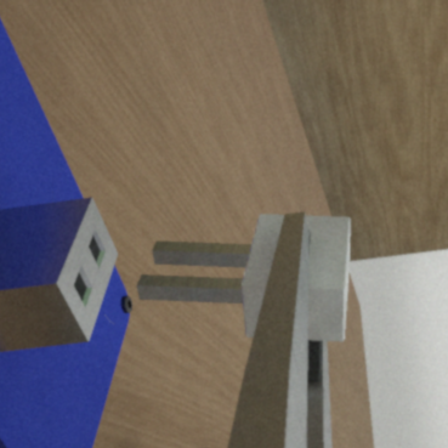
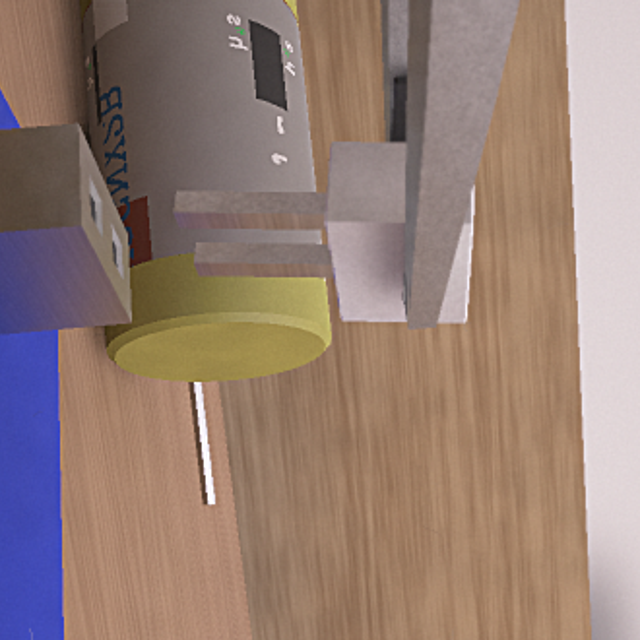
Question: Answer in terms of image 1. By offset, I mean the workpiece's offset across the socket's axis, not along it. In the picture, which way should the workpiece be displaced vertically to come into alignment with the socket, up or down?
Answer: Up
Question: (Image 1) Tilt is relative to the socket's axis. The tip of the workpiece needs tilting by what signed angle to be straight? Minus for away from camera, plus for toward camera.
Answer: -2.4°
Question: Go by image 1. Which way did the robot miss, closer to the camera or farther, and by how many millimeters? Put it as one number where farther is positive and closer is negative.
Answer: +1.0 mm
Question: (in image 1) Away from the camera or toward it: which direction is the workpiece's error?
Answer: Away from the camera.
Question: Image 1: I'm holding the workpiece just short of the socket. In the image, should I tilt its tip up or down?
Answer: Down
